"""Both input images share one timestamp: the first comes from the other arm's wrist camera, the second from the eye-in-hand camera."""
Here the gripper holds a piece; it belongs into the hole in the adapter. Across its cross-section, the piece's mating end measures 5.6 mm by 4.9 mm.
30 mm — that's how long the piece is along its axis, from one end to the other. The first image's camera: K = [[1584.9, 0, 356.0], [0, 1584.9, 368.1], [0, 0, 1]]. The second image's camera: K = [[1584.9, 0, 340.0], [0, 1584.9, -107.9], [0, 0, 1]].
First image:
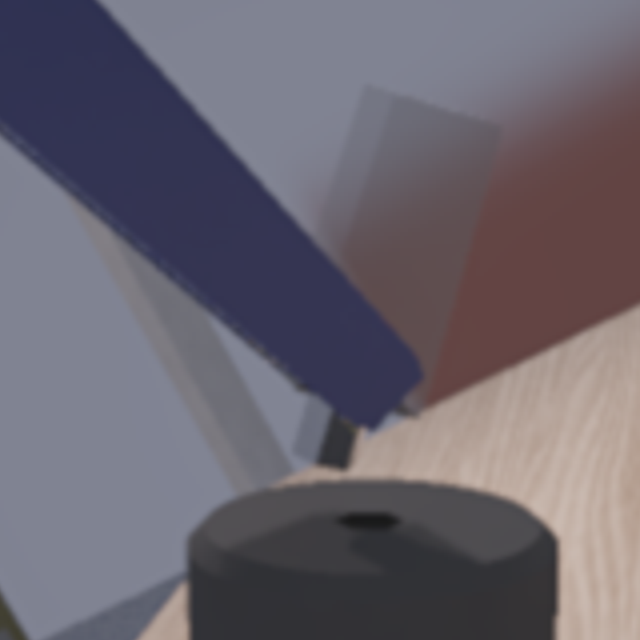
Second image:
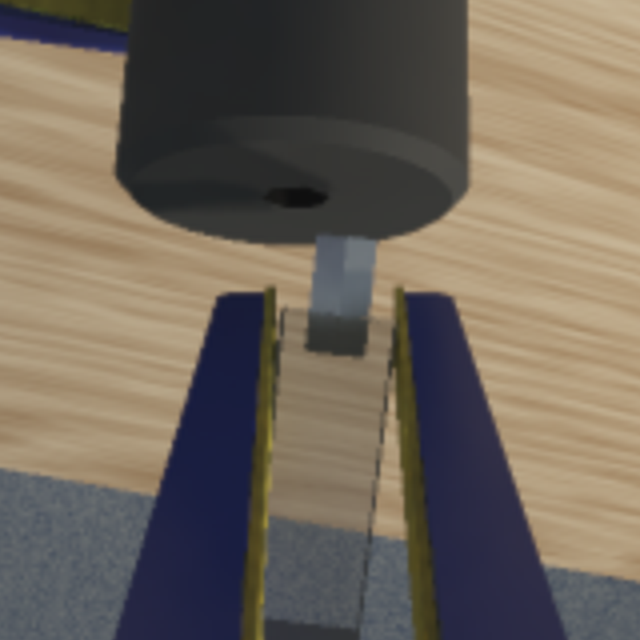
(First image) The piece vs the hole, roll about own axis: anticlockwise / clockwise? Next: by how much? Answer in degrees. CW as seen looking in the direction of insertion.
anticlockwise, 16 degrees
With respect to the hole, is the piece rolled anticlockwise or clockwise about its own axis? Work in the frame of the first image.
anticlockwise
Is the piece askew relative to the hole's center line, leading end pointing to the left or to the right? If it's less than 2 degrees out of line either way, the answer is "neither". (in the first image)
left
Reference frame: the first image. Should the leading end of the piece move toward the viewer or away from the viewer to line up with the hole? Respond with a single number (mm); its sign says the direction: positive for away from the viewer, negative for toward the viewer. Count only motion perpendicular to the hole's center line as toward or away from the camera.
-3.5
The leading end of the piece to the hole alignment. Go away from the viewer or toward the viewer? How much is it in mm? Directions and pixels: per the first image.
toward, 3.5 mm
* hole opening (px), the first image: (368, 520)
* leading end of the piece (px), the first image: (322, 460)
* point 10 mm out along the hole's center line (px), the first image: (369, 397)
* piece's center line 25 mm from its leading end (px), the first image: (414, 165)
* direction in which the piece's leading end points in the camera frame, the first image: [-0.29, 0.94, 0.18]
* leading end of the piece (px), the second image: (347, 237)
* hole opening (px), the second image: (295, 197)
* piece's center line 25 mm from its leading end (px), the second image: (312, 566)
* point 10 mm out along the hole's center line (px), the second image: (290, 317)
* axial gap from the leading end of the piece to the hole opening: 4.1 mm
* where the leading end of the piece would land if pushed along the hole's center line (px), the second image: (348, 188)
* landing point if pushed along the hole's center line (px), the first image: (322, 508)
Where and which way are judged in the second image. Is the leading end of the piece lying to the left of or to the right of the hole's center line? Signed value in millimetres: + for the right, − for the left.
4.3
